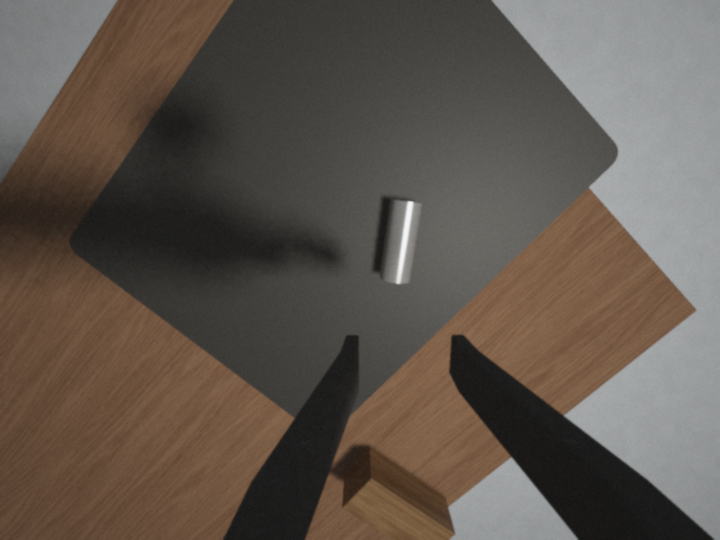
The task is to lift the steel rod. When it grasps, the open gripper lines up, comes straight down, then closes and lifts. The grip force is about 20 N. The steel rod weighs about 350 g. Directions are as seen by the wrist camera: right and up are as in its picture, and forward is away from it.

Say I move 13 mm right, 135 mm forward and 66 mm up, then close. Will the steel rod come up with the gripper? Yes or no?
Yes
